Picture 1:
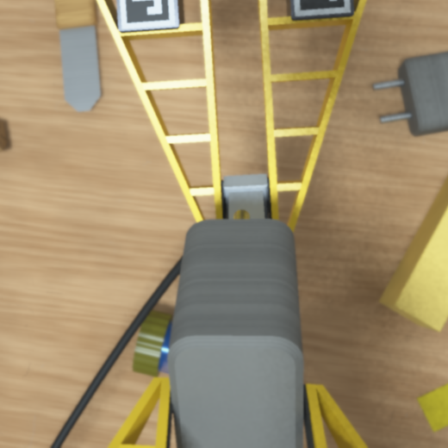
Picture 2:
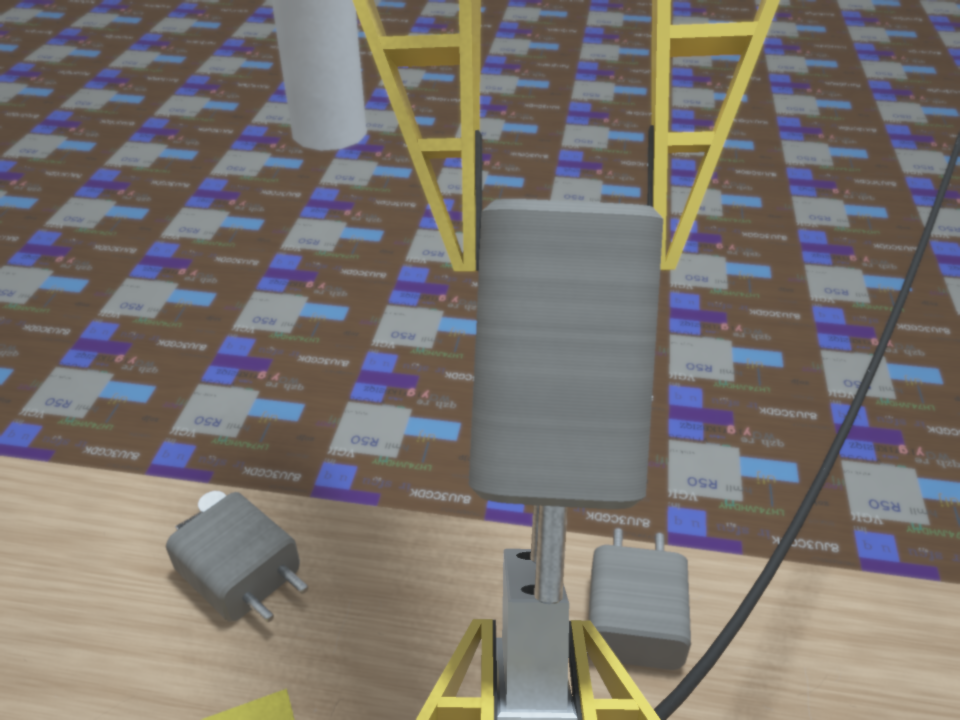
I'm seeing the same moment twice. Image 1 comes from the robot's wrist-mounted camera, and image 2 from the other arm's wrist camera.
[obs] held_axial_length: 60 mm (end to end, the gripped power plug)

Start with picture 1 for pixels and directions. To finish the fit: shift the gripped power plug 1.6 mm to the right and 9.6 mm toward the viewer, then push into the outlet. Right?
No. That move goes the wrong way. Swing the gripped power plug's back end 2° to the right, pivoting on its tip. Shift the gripped power plug 1.6 mm to the right and 9.6 mm away from the viewer. Then slide it straight in.
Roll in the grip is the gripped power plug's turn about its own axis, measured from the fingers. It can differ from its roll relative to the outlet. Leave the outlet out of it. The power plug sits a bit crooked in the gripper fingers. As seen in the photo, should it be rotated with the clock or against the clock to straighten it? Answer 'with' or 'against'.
with
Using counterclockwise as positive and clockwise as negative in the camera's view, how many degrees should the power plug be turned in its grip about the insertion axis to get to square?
-5°
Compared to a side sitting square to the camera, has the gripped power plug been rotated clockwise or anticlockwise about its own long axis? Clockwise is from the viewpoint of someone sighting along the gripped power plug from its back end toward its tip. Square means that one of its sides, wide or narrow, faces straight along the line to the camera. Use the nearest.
anticlockwise
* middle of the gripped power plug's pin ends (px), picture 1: (243, 245)
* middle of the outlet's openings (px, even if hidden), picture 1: (249, 269)
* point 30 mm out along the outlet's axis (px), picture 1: (253, 345)
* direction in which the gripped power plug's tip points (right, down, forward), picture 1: [0.08, -0.45, 0.89]
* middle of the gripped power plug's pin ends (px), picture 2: (545, 580)
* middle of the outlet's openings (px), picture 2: (533, 571)
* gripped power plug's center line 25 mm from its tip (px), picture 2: (553, 431)
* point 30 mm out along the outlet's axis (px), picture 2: (536, 404)
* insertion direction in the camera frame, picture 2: [-0.01, 1.00, 0.07]
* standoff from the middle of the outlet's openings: 1.7 mm
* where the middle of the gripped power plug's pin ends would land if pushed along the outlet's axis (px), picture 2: (545, 590)
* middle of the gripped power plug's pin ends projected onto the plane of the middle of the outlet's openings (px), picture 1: (243, 241)
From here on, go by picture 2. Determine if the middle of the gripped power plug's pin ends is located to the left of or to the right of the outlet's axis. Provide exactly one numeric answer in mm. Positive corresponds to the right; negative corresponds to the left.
2.1
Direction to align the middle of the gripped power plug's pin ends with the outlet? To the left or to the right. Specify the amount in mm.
2.1 mm left
